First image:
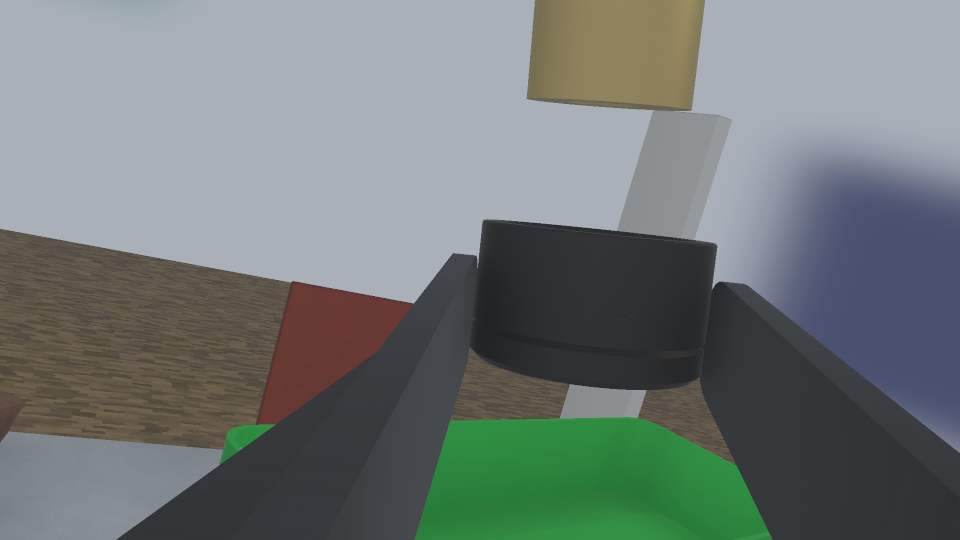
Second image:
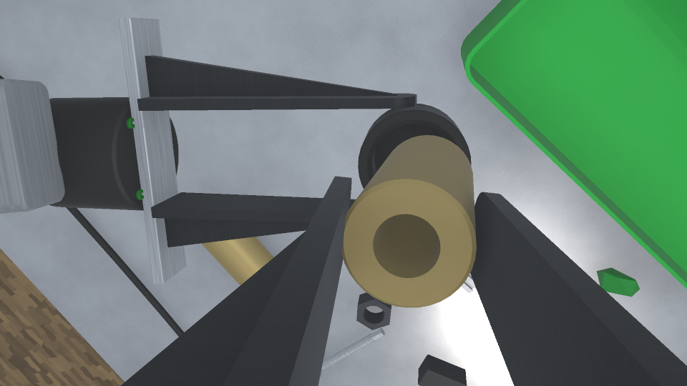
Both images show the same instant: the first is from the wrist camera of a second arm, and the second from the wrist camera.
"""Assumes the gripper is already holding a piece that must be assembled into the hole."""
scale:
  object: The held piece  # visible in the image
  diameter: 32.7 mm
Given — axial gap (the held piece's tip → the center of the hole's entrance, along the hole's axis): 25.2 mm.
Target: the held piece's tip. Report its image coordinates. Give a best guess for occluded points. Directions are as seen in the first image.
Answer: (607, 104)
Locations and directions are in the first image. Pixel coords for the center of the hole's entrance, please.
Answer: (597, 230)
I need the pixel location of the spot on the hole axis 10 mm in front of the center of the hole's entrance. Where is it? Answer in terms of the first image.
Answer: (603, 180)
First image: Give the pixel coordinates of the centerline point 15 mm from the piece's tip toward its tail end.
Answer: (615, 27)
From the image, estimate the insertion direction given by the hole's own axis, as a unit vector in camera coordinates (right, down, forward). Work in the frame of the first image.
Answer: [-0.10, 0.99, 0.09]
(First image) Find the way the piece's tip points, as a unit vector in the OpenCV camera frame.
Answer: [-0.07, 0.98, 0.18]
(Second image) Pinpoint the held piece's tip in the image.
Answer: (427, 179)
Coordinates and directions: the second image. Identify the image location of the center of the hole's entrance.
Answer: (414, 166)
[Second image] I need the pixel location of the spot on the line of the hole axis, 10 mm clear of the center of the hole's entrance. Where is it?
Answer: (414, 171)
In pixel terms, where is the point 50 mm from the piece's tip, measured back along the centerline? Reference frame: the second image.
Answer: (414, 218)
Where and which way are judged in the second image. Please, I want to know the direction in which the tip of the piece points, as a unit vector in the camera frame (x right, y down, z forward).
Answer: [0.21, -0.24, 0.95]
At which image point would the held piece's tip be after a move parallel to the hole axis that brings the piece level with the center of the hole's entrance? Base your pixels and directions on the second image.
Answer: (425, 165)
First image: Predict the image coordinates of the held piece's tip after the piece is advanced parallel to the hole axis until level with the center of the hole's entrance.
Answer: (593, 230)
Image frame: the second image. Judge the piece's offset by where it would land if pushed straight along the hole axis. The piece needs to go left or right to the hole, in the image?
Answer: Left
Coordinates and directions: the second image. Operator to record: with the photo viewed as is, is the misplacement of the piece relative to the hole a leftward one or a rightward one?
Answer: Rightward
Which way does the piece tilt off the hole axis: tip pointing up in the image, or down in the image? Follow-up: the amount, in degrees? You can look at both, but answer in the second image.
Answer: Down, 1°
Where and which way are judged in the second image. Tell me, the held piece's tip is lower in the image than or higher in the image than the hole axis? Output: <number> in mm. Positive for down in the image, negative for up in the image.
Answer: -1
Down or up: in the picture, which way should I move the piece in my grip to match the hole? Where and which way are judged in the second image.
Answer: down
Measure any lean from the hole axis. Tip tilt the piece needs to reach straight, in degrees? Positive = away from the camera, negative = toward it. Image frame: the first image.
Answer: -6°
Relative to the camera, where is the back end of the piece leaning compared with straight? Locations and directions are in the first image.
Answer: Toward the camera
